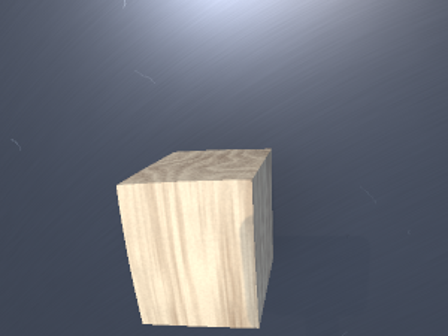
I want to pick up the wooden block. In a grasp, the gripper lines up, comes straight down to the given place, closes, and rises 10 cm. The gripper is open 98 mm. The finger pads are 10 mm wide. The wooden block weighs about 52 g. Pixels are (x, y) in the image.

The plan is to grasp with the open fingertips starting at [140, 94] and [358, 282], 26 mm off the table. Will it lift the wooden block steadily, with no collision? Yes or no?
No
